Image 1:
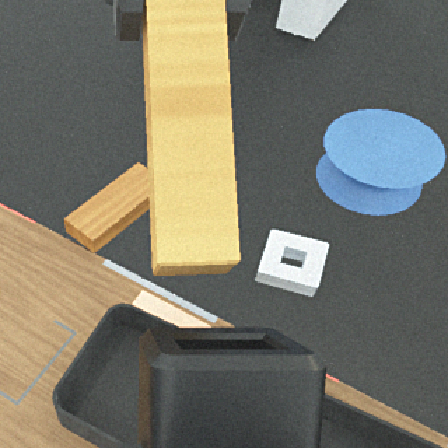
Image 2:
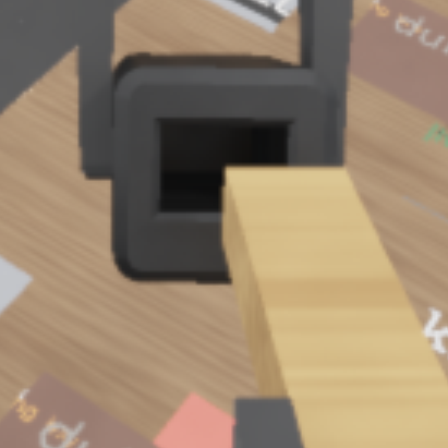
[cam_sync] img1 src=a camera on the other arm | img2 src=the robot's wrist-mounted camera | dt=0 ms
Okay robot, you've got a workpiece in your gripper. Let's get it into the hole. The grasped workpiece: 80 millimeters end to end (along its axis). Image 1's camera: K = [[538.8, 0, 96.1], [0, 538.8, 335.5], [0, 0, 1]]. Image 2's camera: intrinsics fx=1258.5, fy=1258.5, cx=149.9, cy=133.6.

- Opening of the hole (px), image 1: (225,340)
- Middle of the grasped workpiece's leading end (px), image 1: (194,270)
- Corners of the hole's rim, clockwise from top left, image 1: (175,334), (262,334), (282,347), (185,347)
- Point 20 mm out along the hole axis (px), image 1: (230,237)
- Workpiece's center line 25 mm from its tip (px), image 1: (188,147)
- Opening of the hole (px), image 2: (224,170)
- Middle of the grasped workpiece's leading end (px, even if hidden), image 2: (282,201)
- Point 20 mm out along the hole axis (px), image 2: (239,191)
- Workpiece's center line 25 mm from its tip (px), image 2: (317,300)
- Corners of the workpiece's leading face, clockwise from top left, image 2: (229,170), (339,171), (333,231), (225,231)
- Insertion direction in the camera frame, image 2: [-0.04, -0.10, 0.99]
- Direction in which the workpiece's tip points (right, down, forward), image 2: [-0.06, -0.39, 0.92]
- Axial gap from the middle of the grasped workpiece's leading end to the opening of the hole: 14 mm
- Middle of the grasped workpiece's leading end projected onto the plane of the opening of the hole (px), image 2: (268,186)
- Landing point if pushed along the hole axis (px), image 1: (191,338)
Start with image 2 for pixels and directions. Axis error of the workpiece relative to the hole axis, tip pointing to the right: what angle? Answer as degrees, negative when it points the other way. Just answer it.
-1.5
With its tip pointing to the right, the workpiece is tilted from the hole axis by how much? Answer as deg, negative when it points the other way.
-1.5
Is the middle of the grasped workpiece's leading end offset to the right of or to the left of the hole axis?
Right
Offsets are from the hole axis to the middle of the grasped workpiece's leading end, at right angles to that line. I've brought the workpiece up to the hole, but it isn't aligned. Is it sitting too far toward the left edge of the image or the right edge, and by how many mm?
The right edge, 6 mm
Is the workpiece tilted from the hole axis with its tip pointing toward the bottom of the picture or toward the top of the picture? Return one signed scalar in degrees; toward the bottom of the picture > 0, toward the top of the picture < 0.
-17.1
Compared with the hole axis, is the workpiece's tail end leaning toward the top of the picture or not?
No
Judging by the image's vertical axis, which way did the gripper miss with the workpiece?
Down
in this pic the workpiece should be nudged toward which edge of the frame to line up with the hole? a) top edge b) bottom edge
a
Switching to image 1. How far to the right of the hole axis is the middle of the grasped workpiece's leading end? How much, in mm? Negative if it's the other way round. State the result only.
-7
